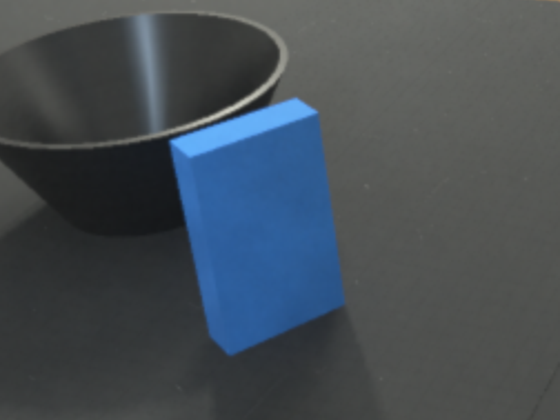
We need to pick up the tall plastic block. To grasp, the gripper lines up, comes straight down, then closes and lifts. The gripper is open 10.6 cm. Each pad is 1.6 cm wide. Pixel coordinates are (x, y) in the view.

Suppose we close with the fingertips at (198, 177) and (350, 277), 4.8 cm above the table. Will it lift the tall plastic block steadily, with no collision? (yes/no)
yes
